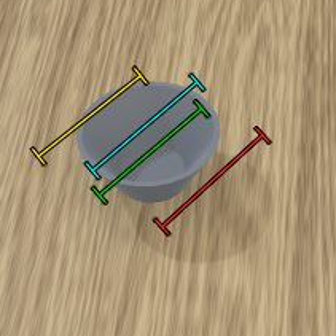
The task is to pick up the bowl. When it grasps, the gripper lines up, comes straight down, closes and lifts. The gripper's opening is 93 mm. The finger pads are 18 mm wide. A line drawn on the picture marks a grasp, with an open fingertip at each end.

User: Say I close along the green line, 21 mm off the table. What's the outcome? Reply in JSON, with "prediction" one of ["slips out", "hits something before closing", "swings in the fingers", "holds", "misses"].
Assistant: {"prediction": "holds"}
